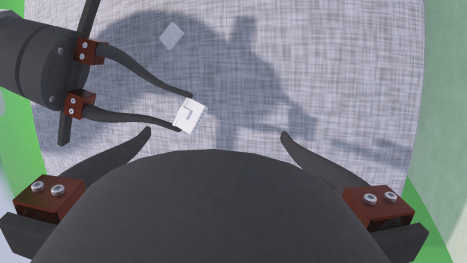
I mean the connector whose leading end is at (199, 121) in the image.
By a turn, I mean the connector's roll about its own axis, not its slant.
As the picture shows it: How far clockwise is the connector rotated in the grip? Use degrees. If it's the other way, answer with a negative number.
16
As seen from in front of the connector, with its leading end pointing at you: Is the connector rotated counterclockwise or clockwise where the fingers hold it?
clockwise
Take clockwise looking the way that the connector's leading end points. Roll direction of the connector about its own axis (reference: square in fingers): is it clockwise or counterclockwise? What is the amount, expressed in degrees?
16° counterclockwise
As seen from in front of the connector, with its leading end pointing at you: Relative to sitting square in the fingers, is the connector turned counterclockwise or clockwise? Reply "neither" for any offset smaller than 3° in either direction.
clockwise
